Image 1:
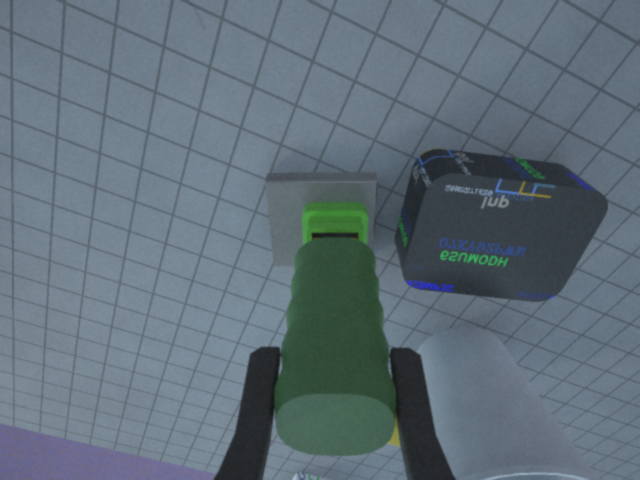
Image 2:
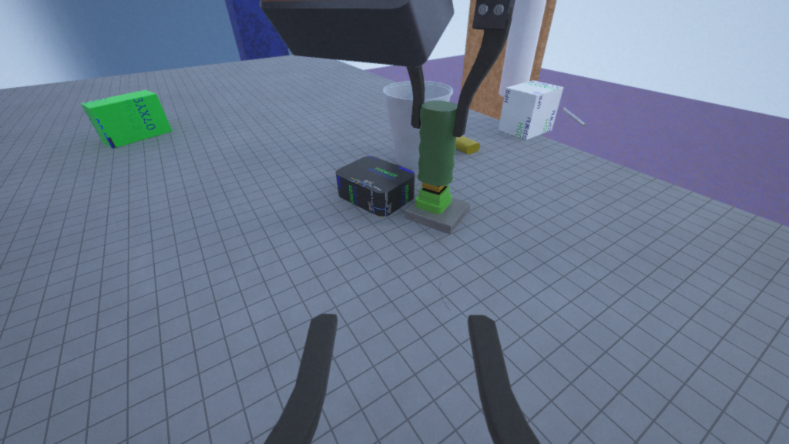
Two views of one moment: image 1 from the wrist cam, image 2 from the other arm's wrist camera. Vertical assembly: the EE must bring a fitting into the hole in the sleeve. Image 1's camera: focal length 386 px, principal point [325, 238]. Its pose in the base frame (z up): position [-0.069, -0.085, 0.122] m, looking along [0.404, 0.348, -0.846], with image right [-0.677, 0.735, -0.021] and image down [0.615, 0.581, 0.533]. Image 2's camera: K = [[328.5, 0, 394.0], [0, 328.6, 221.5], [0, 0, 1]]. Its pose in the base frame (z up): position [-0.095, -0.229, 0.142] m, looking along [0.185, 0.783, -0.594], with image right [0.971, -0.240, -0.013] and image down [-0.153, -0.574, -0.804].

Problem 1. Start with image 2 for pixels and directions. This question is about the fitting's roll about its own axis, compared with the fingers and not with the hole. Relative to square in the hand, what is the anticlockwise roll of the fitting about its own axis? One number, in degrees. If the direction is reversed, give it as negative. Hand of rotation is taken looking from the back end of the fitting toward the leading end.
0.0

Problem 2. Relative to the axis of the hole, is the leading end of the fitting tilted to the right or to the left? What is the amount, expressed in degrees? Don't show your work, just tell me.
0.0°
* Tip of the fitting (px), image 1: [335, 255]
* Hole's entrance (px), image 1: [335, 252]
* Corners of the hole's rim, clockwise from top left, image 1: [311, 232], [358, 232], [357, 270], [313, 270]
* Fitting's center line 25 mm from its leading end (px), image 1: [335, 311]
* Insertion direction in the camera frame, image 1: [0.02, -0.53, 0.85]
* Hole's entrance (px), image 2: [434, 188]
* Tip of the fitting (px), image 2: [434, 185]
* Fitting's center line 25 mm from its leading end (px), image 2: [436, 153]
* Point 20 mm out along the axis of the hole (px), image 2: [436, 162]
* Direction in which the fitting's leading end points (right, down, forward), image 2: [0.01, 0.80, 0.59]
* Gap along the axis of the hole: 2.0 mm
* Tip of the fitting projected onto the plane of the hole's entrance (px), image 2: [434, 188]
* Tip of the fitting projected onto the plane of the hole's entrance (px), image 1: [335, 252]
